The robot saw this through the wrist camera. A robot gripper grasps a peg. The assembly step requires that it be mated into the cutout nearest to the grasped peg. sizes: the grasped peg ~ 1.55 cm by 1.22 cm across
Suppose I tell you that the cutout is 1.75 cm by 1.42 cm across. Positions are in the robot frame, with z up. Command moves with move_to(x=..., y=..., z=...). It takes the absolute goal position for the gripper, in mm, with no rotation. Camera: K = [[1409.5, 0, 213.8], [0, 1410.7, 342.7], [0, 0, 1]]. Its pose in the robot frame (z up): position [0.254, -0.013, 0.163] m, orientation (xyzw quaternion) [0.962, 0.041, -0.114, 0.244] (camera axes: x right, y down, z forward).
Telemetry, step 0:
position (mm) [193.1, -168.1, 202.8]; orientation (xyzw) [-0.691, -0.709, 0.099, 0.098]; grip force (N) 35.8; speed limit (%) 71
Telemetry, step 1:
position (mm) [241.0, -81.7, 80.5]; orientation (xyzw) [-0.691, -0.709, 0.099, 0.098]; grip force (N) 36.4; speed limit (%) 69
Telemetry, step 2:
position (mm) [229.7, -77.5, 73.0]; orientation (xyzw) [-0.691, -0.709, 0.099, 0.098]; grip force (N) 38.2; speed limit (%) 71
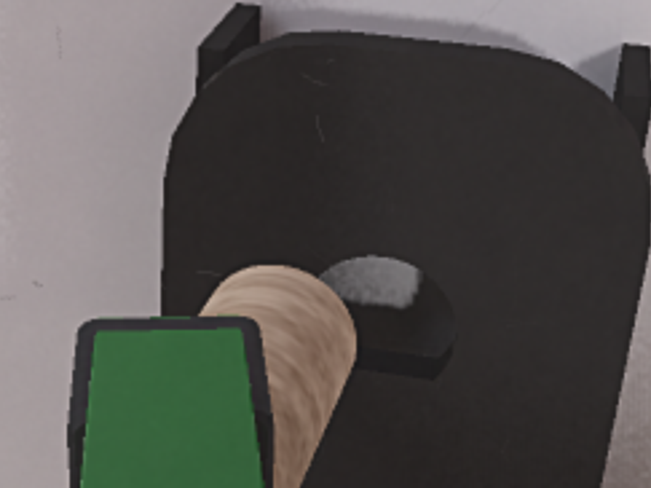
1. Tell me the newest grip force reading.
38.2 N

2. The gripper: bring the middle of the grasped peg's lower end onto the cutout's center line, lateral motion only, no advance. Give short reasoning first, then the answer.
Now at [229.7, -77.5, 73.0]
Move by [7.7, -7.2, 0.0]
x: 229.7 + 7.7 = 237.4
y: -77.5 - 7.2 = -84.7
z: 73.0 + 0.0 = 73.0
So: move_to(x=237.4, y=-84.7, z=73.0)

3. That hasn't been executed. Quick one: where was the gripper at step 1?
[241.0, -81.7, 80.5]
